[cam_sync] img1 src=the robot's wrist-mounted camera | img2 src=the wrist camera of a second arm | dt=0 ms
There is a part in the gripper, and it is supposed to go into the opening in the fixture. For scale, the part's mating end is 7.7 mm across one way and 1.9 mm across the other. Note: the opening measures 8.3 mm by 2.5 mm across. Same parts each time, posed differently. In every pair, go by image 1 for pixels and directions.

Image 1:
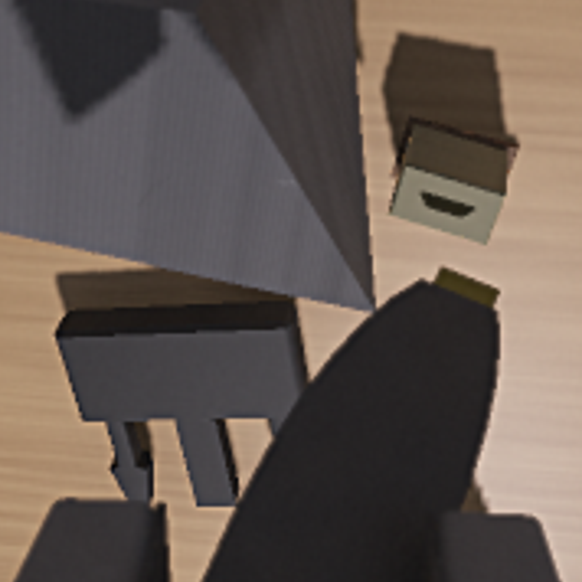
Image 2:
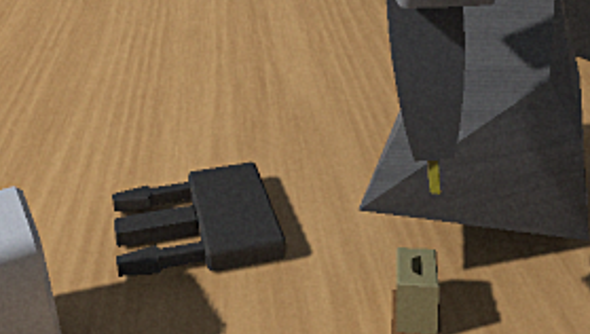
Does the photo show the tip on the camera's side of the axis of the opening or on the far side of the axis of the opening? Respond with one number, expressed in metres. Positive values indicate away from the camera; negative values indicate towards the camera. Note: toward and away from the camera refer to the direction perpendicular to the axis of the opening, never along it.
-0.002
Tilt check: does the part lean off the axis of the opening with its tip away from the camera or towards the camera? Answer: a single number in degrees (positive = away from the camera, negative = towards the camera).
-2
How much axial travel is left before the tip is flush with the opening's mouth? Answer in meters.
0.022 m

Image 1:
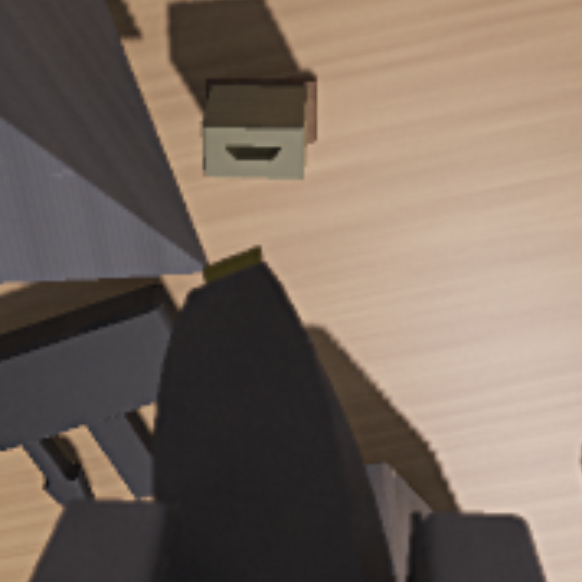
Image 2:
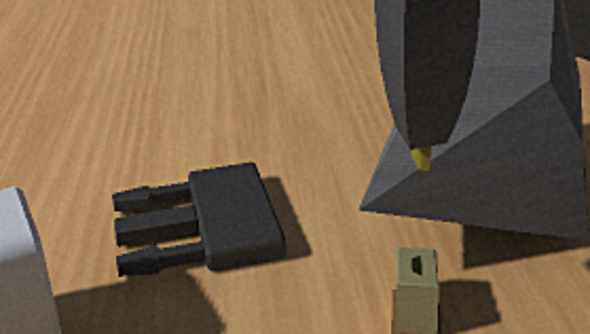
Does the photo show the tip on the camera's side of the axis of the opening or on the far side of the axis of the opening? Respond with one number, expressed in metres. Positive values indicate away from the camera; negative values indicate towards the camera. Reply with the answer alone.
0.000
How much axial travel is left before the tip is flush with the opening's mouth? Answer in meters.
0.026 m

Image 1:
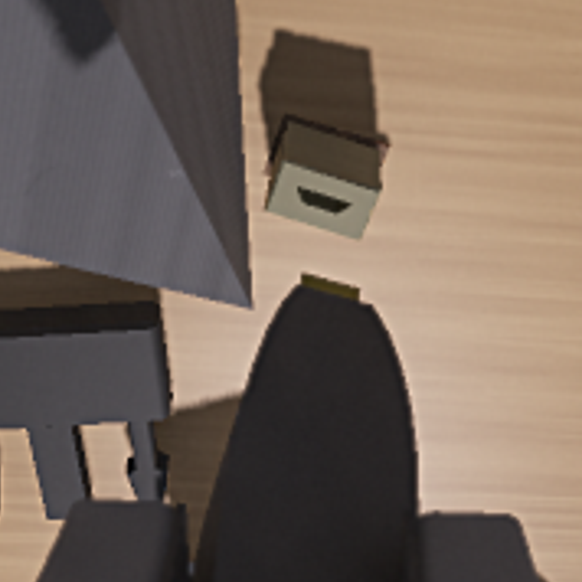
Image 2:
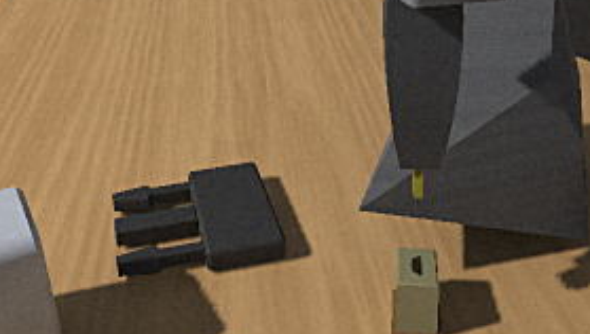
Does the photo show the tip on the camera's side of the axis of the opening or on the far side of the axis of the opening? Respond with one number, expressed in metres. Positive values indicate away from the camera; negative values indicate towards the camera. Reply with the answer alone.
0.001
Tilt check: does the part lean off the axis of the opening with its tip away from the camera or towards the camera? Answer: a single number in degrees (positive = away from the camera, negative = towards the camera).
0
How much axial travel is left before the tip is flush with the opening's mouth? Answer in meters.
0.020 m
